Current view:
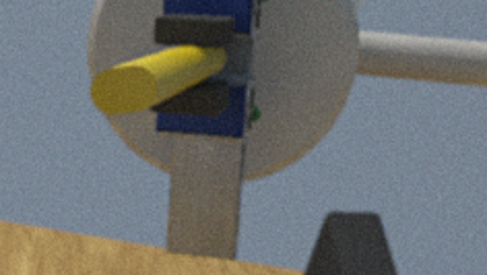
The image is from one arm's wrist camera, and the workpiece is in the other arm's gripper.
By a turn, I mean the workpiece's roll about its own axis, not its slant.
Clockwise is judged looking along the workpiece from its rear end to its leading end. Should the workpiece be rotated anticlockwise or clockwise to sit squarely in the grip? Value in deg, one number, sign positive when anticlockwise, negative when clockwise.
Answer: 12
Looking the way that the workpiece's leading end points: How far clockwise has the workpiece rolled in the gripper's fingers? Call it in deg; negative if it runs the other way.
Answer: 12
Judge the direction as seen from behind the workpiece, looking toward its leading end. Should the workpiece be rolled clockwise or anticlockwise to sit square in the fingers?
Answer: anticlockwise
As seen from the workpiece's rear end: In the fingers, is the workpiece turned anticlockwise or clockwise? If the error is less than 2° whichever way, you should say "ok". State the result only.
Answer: clockwise
